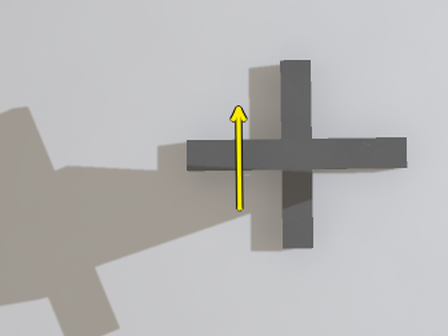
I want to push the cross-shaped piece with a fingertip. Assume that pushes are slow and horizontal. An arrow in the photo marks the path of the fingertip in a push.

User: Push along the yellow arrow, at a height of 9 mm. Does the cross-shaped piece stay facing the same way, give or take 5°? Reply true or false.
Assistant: false

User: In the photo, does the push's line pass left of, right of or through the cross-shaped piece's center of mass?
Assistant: Left of it

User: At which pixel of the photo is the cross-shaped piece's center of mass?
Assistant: (296, 154)

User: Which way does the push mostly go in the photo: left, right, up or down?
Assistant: up
